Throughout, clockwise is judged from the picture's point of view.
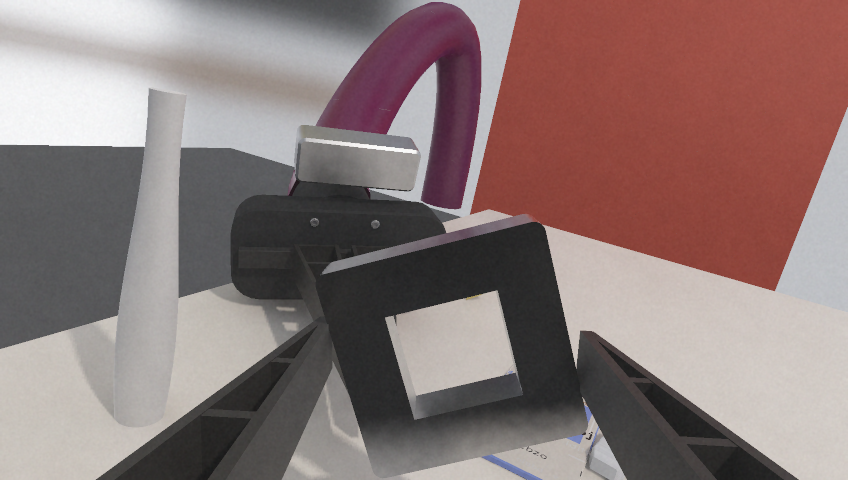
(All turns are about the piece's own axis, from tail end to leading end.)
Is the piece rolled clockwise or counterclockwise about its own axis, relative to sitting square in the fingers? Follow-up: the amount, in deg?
17.3 degrees counterclockwise
